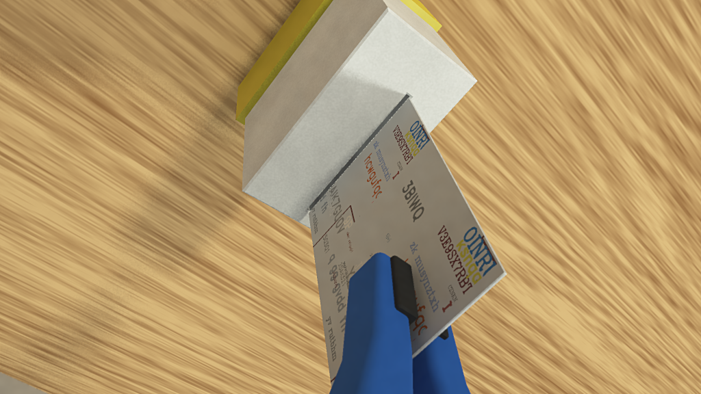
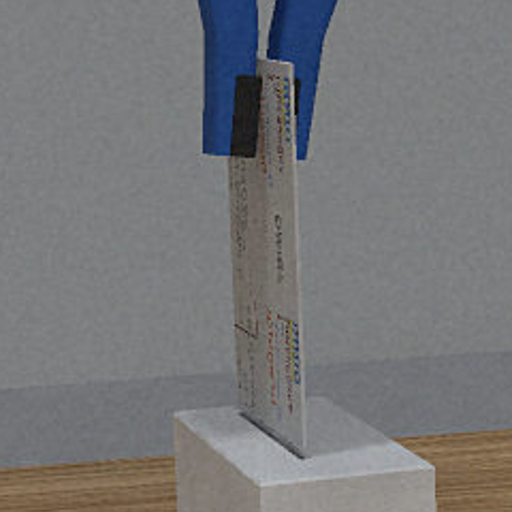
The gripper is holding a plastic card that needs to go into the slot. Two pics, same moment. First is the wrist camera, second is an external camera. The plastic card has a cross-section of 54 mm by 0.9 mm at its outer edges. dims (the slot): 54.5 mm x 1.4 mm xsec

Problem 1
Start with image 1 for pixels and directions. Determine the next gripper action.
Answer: It's lined up and straight, so slide it straight in.
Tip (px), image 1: (357, 158)
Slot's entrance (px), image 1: (356, 156)
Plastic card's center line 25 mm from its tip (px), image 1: (369, 199)
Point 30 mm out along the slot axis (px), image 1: (370, 205)
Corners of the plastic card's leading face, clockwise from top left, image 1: (405, 100), (407, 102), (312, 211), (310, 210)
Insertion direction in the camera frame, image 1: [-0.13, -0.55, 0.83]
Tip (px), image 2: (270, 425)
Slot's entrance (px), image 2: (270, 433)
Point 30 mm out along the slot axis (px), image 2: (265, 307)
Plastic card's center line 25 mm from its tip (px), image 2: (266, 321)
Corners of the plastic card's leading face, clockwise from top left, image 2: (239, 404), (243, 403), (305, 448), (301, 449)
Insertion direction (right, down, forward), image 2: [0.07, 0.97, 0.23]
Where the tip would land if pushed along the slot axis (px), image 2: (271, 433)
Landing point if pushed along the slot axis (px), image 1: (356, 156)
